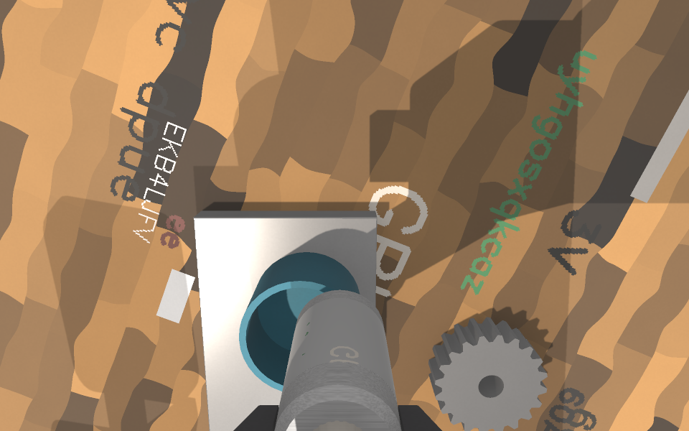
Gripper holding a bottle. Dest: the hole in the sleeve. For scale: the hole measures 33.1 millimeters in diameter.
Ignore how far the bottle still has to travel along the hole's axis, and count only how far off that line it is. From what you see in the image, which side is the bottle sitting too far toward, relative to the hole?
The right
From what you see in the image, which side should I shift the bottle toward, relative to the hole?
The left
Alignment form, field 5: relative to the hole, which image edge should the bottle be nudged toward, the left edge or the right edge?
Left edge
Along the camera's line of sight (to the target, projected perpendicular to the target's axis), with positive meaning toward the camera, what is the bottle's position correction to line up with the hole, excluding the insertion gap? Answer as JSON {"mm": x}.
{"mm": -5.5}
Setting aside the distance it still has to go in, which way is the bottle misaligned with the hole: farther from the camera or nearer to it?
Nearer
